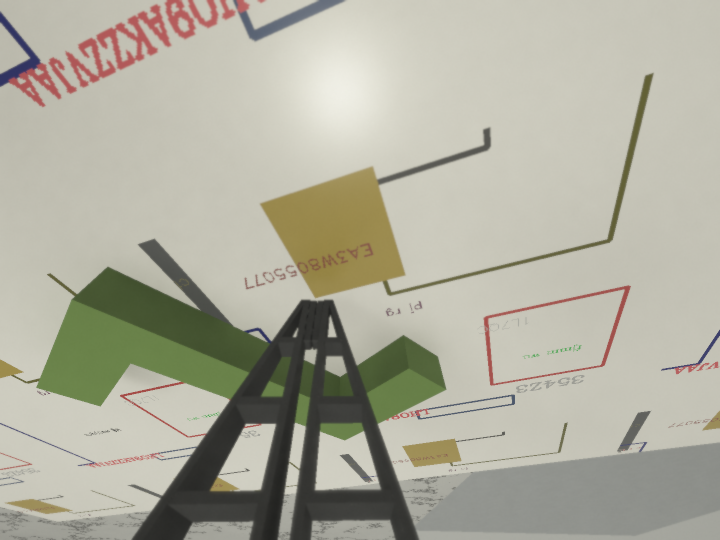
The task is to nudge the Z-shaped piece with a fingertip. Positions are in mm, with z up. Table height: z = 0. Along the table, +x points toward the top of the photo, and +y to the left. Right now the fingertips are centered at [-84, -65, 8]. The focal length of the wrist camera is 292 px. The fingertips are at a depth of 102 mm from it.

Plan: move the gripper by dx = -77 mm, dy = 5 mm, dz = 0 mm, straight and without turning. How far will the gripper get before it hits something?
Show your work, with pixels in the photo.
Path of the gripper's tip: [317, 304] to [321, 411]
Height above the table: 8 mm to 8 mm
After 43 mm, a finger hits the Z-shaped piece at [301, 394].
Answer: About 43 mm
